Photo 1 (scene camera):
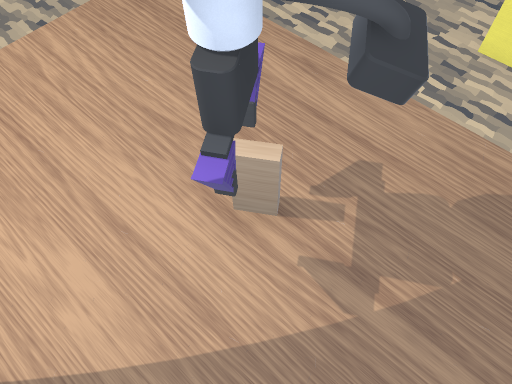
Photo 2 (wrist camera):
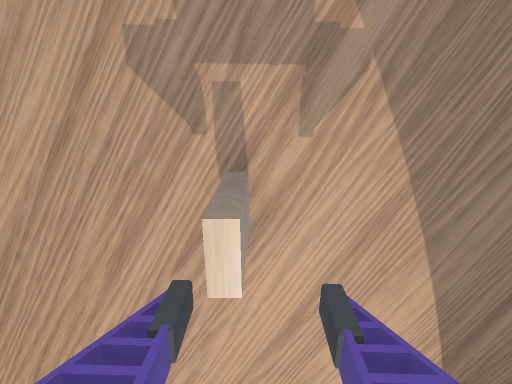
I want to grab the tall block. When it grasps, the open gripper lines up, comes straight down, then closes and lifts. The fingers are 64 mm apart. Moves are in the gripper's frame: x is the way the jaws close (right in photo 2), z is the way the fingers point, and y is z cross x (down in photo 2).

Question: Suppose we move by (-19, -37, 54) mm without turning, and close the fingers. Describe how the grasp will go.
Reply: It's held firmly, and lifts cleanly.

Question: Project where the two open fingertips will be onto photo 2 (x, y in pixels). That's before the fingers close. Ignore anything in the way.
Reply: (180, 191) and (278, 193)

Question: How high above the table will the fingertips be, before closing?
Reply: 60 mm
